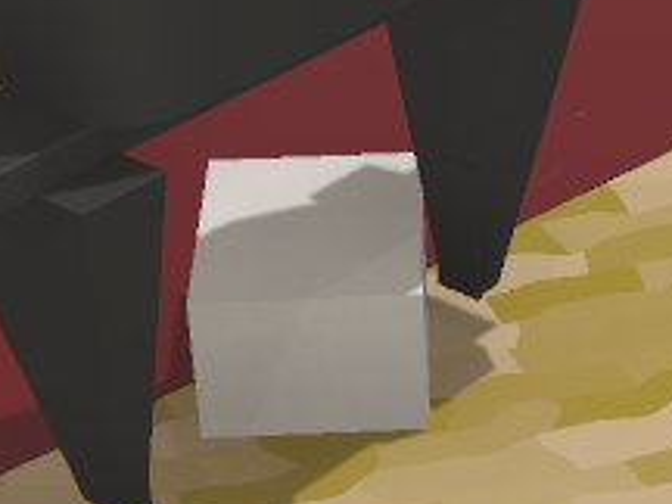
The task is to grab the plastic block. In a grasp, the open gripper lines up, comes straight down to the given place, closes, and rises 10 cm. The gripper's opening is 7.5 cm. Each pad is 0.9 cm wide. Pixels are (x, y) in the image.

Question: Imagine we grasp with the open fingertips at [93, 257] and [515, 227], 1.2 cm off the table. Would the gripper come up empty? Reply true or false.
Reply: false
